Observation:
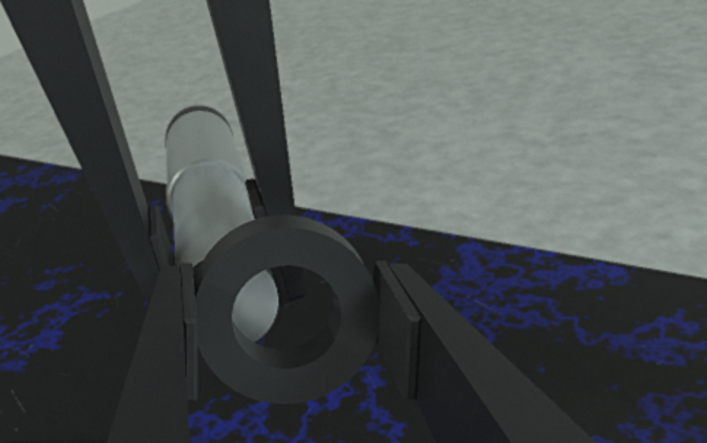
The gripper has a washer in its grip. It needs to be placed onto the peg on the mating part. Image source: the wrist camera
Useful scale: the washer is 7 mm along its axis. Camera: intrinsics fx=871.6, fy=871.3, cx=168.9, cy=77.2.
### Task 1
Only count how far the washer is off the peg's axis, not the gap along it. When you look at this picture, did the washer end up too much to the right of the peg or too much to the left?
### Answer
right
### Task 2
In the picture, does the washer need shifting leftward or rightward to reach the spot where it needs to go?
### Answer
It needs shifting leftward.
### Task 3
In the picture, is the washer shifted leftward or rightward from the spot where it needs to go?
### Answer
It's shifted rightward.
